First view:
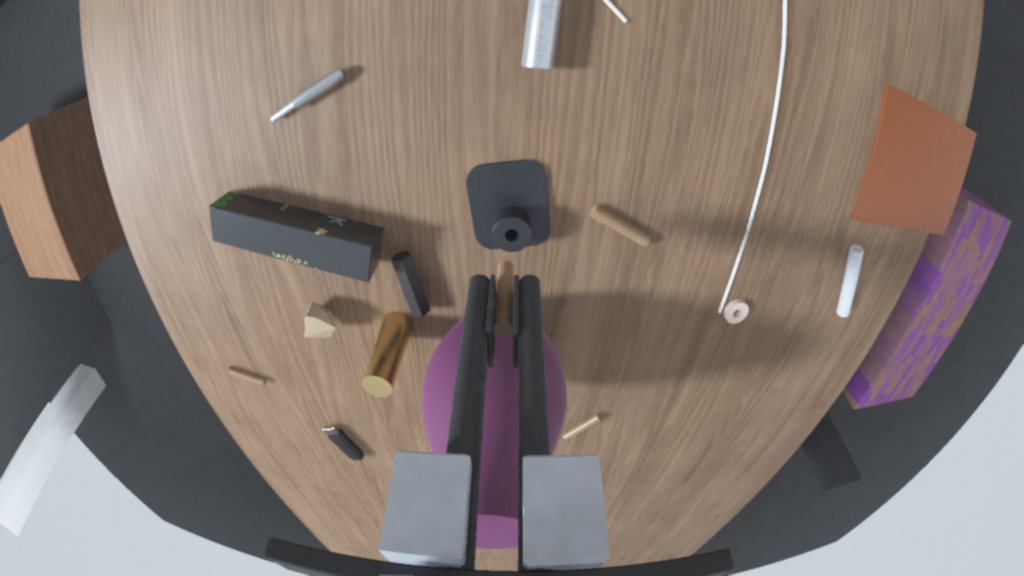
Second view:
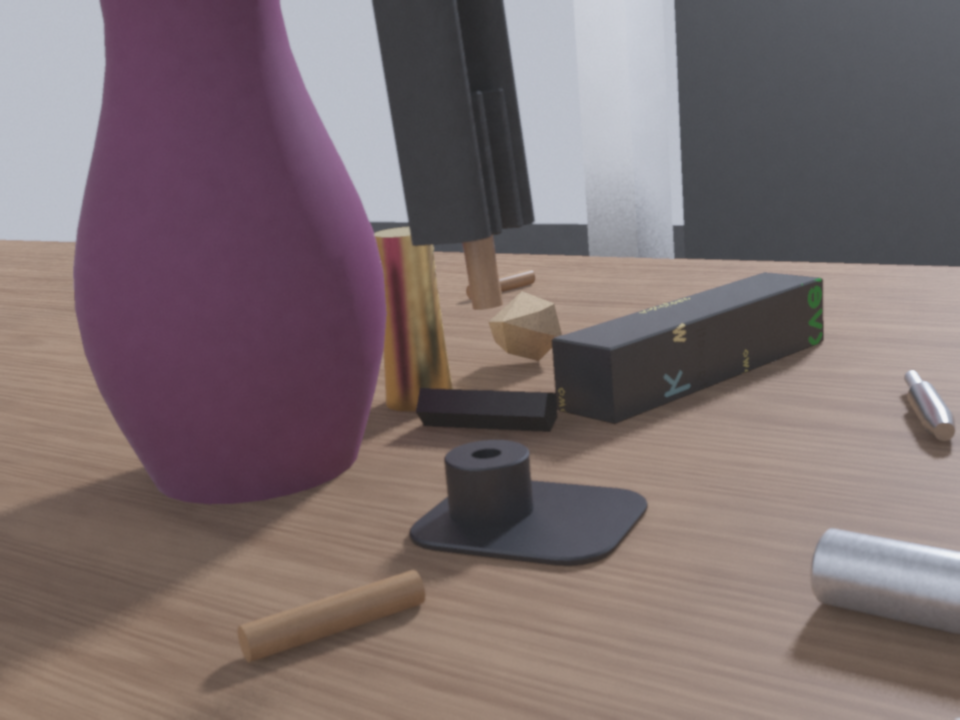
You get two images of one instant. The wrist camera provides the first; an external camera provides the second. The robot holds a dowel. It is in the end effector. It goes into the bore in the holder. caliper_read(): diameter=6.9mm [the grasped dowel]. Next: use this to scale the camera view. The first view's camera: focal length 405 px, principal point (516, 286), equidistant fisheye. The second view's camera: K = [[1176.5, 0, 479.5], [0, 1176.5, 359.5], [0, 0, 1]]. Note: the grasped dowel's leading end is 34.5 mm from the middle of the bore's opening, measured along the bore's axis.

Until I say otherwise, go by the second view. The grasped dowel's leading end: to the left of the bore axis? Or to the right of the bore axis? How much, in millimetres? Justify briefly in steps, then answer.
Leading end at (487, 306), bore at (486, 453)
Gap along the axis ≈ 34.5 mm
Pushed straight in, it lands at (500, 451)
Its miss has a component of 14.3 px to the right
Scale that way ≈ 4.33 px/mm
Offset = 14.3 / 4.33 = 3.3 mm
Final answer: 3.3 mm right

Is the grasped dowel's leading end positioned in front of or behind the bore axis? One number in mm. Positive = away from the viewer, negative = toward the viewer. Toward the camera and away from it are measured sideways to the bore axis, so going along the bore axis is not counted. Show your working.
The second view: leading end at (487, 306), bore at (486, 453)
The first view: leading end at (505, 267), bore at (511, 235)
Let g be the gap along the axis, d the offset away from the second view's camera, and s the offset to the right in the second view
s ≈ 3.3 mm
In the second view it looks 32.6 mm out along the axis: 0.94 g + 0.33 d = 32.6
In the first view it looks -2.1 mm across the axis (right is positive): -0.82 d - 0.57 s = -2.1
Solving: g = 34.6 mm, d = 0.3 mm
Final answer: +0.3

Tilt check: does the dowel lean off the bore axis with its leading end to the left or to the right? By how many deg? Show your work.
Leading end at (487, 306)
10 mm back along its center line: (481, 262)
If it were straight, that would be at (484, 262)
The difference has a component of 2.9 px to the left
At about 4.51 px/mm, that's 2.9 / 4.51 = 0.6 mm
Its tail end leans asin(0.6 / 10) = 3° that way, so its leading end points to the right
Final answer: 3 degrees right

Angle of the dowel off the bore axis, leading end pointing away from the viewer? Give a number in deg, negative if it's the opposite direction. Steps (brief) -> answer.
If it were straight, the dowel would be seen about 78° from end-on
It's seen about 80° from end-on
Its tail end leans 80 - 78 = 2° away from the viewer, so its leading end points toward the viewer
Final answer: -2

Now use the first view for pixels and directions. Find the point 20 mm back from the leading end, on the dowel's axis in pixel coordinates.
(504, 298)

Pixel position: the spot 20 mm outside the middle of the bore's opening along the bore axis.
(511, 255)

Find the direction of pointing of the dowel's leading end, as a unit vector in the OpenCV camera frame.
[0.01, -0.63, 0.78]

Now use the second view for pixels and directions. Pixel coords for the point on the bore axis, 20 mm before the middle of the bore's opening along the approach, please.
(478, 370)

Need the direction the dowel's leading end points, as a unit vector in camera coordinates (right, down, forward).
[0.15, 0.97, 0.21]

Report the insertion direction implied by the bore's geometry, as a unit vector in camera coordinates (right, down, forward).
[0.09, 0.96, 0.26]

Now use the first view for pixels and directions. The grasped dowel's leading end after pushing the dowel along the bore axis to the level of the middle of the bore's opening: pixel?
(507, 230)
